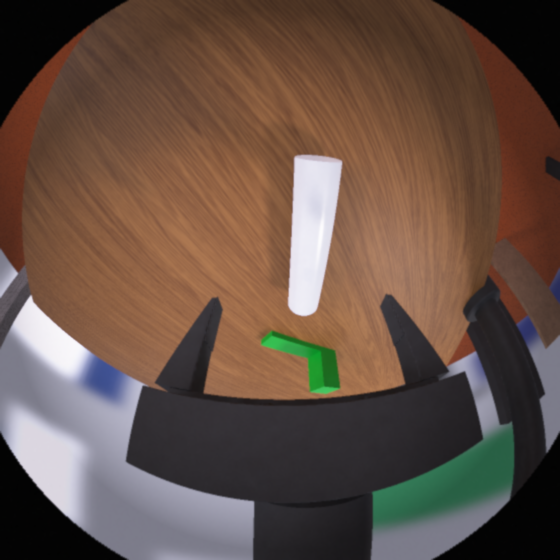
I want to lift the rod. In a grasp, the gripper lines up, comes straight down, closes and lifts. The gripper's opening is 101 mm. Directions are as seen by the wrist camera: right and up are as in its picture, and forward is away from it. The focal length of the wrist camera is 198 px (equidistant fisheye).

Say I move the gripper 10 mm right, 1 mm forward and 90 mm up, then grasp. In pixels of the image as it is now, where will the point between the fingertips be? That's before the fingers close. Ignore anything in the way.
(316, 164)

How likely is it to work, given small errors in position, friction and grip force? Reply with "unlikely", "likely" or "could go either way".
likely

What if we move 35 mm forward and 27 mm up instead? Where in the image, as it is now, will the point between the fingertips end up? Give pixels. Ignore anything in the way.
(298, 262)

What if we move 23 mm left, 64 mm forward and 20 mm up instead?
(270, 272)
